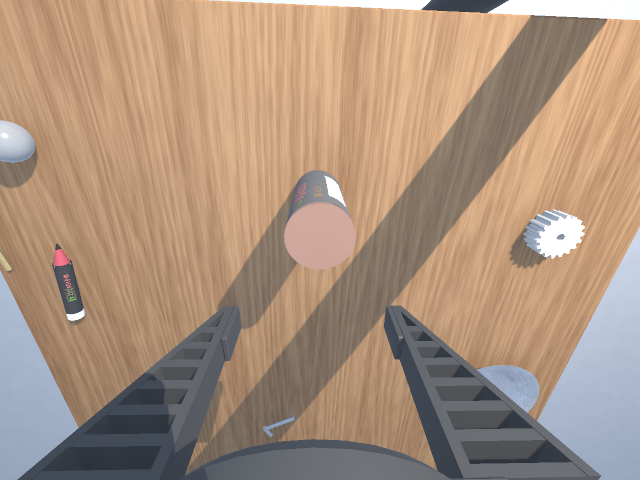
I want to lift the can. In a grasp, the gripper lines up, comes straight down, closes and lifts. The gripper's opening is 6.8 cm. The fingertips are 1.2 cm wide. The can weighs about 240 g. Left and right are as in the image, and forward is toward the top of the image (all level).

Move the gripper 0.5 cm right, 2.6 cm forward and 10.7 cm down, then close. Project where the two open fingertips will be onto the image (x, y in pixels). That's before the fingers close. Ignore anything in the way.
[275, 200] and [362, 200]

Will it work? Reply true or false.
false
